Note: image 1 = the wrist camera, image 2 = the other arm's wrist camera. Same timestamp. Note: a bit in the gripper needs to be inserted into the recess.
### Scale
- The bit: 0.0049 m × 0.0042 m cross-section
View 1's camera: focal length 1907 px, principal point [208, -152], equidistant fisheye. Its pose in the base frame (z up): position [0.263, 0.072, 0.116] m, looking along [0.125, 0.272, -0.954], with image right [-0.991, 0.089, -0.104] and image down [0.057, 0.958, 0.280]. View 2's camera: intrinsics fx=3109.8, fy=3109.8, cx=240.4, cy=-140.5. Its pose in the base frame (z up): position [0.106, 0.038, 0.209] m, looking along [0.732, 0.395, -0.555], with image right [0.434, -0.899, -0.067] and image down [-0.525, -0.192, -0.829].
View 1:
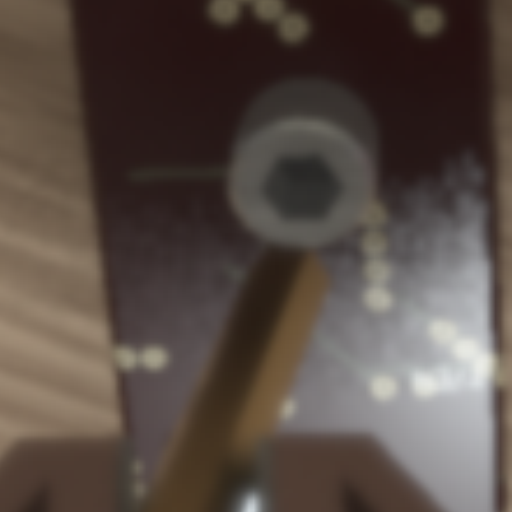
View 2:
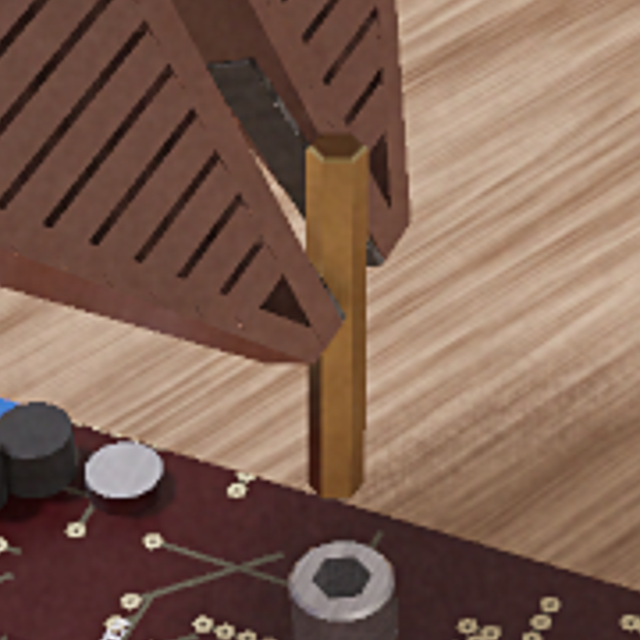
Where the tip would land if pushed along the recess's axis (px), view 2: [342, 577]
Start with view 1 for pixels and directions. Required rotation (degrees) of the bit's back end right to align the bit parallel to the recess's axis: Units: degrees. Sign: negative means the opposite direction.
7.5
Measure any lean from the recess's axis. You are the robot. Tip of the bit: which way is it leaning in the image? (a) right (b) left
a
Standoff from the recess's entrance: 1.10 cm
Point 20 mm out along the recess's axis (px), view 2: [329, 407]
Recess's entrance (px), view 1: [301, 188]
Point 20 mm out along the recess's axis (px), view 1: [279, 357]
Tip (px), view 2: [335, 485]
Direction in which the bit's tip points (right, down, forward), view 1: [0.23, -0.29, 0.93]
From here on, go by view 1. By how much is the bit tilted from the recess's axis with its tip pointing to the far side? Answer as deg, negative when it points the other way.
-1.6
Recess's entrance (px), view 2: [341, 577]
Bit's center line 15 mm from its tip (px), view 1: [230, 418]
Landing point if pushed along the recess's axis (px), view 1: [301, 188]
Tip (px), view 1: [289, 274]
